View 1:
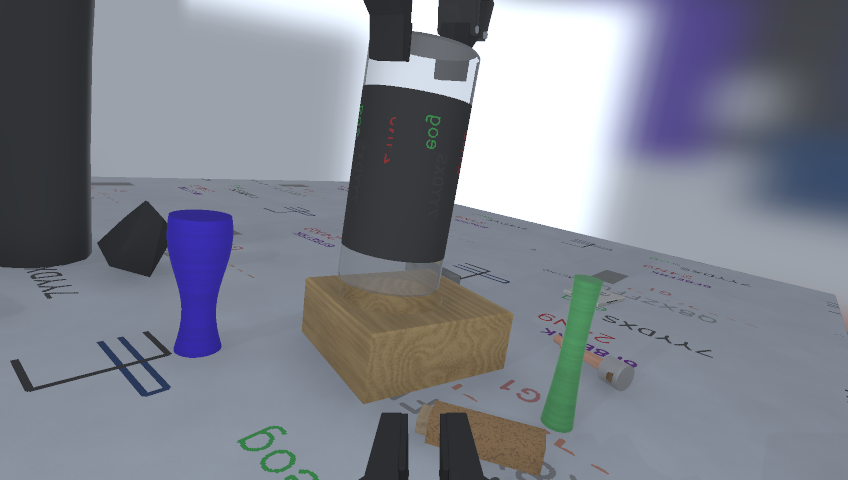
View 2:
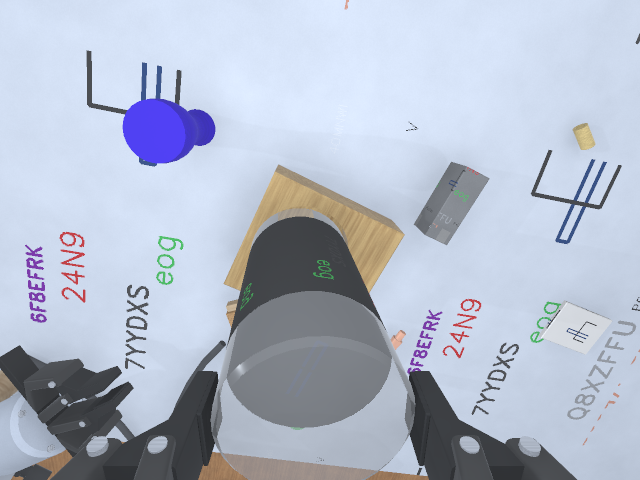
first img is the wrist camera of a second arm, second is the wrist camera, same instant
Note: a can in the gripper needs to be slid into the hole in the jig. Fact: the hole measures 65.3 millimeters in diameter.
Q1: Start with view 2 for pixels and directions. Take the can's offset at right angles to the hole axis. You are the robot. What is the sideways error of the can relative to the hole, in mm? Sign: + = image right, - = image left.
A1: -3 mm
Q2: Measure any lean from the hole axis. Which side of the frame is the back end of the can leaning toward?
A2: Right
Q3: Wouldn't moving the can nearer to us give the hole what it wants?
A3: No
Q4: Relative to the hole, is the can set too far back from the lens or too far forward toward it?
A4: Too far forward toward the lens, 2 mm.
